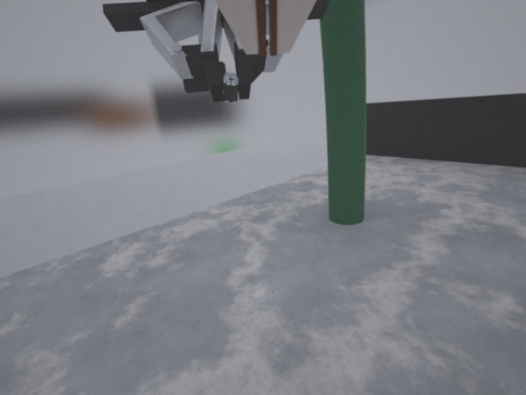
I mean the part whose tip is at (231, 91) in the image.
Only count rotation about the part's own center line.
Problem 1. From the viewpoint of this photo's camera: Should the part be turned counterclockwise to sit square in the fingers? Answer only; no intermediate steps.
yes

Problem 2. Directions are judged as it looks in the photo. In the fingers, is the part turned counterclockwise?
no

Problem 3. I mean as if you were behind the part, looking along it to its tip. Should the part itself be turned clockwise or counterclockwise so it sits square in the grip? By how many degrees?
9° clockwise
